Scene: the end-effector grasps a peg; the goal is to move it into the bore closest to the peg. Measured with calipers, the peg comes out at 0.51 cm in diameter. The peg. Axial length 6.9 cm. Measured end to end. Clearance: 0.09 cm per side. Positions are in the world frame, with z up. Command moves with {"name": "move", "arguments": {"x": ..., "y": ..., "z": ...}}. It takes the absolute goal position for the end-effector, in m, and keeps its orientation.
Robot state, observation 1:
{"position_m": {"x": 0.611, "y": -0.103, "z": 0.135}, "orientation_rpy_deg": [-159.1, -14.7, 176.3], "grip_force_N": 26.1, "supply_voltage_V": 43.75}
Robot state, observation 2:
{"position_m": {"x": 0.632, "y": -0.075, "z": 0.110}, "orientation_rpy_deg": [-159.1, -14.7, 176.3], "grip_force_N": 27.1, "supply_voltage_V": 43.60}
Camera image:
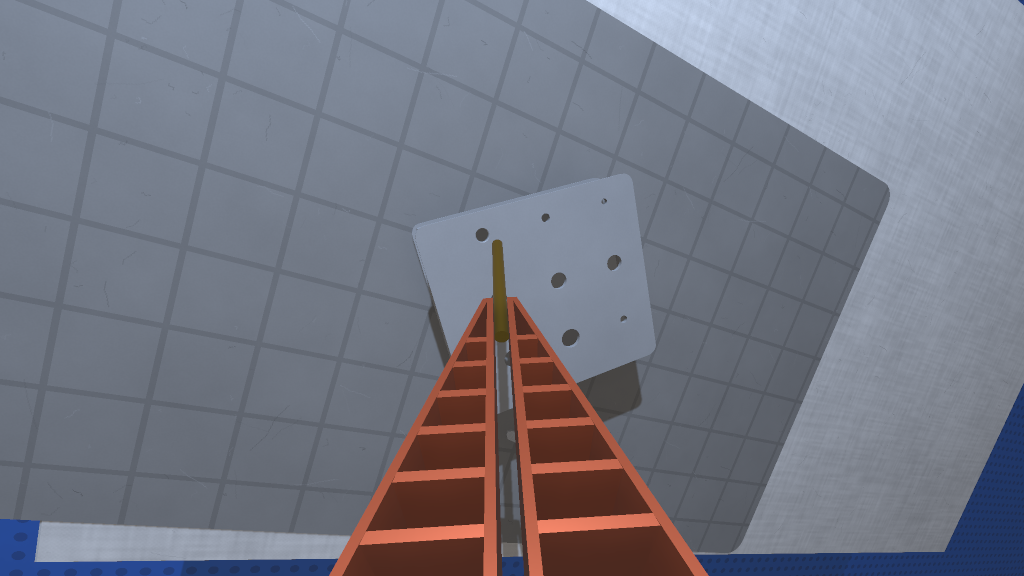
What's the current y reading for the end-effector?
-0.075
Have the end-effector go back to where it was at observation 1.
{"name": "move", "arguments": {"x": 0.611, "y": -0.103, "z": 0.135}}
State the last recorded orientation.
[-159.1, -14.7, 176.3]
